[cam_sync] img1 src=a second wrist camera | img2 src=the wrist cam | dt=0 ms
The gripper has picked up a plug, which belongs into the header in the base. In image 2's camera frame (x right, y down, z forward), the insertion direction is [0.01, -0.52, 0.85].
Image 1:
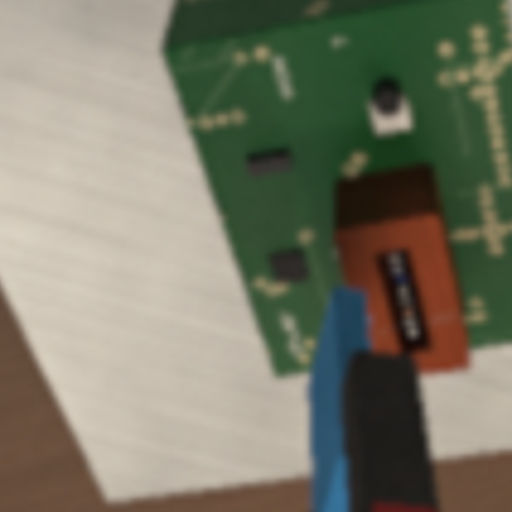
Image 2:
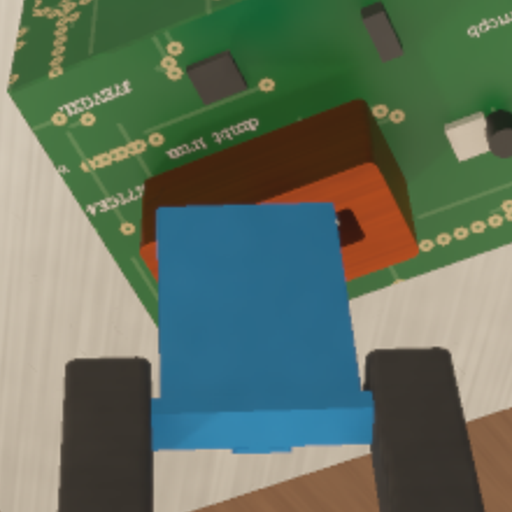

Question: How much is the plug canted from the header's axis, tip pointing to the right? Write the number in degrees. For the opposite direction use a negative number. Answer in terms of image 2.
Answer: -1
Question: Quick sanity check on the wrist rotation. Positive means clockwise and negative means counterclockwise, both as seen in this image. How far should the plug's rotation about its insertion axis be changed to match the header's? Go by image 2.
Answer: -24°
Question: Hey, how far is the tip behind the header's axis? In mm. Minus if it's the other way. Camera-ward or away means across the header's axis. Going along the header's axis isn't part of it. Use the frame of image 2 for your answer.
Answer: -9.2
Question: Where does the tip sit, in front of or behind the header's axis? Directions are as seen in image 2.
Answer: In front
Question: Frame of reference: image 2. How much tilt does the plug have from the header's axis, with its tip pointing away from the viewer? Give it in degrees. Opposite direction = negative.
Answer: -4
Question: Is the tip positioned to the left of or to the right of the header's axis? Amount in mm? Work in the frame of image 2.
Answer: 3.5 mm left
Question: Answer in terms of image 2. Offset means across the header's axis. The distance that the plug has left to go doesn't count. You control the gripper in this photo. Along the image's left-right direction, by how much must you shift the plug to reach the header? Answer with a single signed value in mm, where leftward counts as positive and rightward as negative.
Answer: -3.5 mm
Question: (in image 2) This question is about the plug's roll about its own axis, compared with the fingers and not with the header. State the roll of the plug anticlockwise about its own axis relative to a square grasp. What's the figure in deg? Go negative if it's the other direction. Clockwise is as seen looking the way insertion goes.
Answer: 0
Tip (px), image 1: (335, 339)
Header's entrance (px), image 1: (404, 303)
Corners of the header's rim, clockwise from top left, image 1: (373, 253), (409, 247), (434, 350), (400, 355)
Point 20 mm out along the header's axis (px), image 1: (408, 405)
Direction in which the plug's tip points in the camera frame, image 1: [-0.02, -0.57, 0.82]
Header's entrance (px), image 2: (279, 251)
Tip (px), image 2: (245, 218)
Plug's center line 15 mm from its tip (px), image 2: (253, 318)
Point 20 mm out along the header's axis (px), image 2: (287, 374)
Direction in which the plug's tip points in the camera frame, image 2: [-0.02, -0.57, 0.82]
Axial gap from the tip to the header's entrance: 5.4 mm
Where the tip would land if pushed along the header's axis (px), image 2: (244, 188)
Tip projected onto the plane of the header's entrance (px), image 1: (336, 313)
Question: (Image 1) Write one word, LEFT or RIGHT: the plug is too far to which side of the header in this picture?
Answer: LEFT
